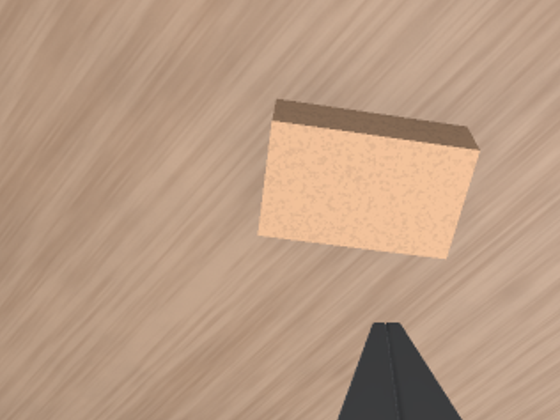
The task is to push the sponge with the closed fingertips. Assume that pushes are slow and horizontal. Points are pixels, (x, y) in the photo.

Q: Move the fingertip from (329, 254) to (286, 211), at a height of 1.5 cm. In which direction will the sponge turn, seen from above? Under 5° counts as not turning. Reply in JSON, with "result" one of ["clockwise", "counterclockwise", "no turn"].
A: {"result": "clockwise"}
